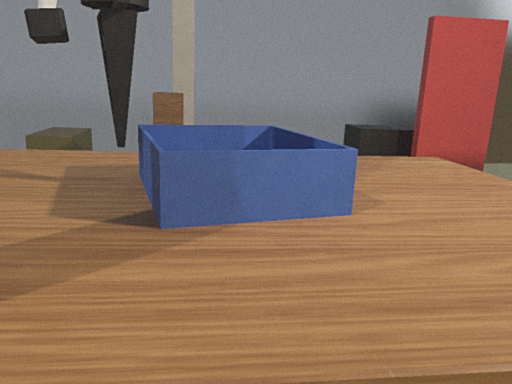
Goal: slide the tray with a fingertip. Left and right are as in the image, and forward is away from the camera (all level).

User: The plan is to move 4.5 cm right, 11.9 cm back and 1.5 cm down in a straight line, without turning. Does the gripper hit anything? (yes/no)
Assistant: no
